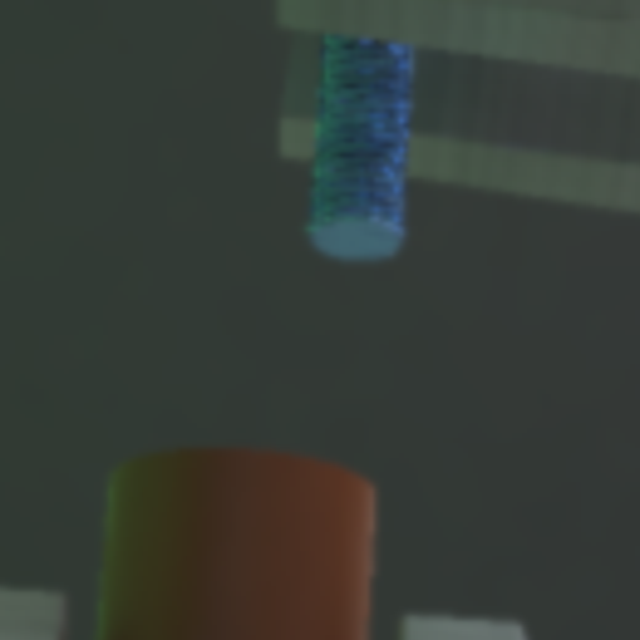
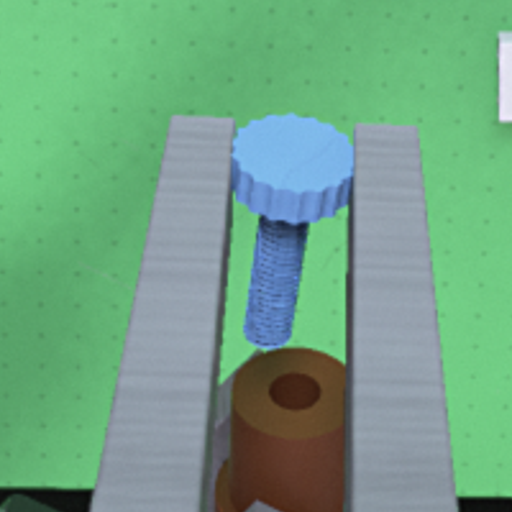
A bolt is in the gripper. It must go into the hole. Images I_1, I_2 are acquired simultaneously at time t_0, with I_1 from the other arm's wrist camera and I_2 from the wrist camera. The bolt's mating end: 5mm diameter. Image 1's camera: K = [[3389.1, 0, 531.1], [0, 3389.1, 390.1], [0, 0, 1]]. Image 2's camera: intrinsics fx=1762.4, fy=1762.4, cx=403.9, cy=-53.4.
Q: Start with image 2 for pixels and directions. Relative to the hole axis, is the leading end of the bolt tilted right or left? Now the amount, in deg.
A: 4.7° left

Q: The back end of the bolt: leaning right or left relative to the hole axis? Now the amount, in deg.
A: 4.7° right

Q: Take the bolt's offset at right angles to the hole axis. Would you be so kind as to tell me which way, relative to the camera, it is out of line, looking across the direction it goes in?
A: Toward the camera

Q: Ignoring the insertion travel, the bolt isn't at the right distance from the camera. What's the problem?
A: It's too close to the camera.
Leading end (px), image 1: [355, 240]
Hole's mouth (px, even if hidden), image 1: [243, 487]
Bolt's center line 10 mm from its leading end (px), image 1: [366, 70]
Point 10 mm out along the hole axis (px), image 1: [256, 304]
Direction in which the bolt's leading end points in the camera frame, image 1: [-0.04, 0.92, -0.39]
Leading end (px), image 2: [267, 332]
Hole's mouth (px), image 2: [295, 391]
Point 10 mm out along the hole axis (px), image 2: [299, 320]
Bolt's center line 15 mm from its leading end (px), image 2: [284, 216]
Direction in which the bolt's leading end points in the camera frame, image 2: [-0.15, 0.85, 0.50]
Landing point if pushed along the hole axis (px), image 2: [263, 425]
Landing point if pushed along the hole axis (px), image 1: [340, 475]
